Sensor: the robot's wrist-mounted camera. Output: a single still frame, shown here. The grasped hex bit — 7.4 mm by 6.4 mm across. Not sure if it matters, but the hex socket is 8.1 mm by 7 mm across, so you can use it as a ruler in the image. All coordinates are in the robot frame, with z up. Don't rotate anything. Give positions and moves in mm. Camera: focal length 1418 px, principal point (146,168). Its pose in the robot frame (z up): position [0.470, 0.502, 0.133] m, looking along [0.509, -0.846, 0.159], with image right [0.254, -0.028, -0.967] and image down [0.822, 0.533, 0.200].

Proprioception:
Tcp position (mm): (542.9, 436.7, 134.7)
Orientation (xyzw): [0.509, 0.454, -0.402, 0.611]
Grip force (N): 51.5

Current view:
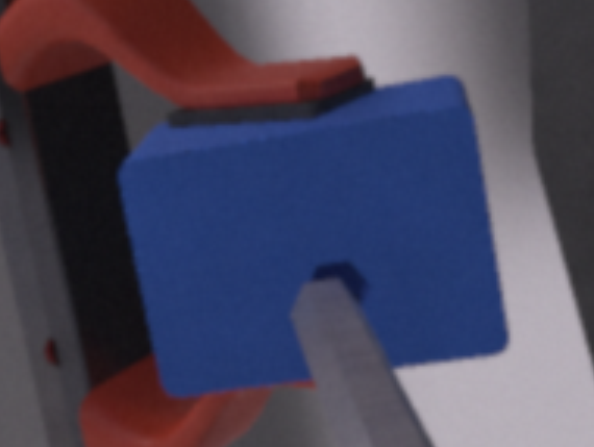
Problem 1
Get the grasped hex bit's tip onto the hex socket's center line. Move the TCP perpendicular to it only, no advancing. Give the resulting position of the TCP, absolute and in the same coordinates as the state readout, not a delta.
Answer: (547.5, 438.4, 135.0)

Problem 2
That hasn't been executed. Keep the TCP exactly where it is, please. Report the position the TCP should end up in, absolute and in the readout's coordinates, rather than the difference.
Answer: (542.9, 436.7, 134.7)
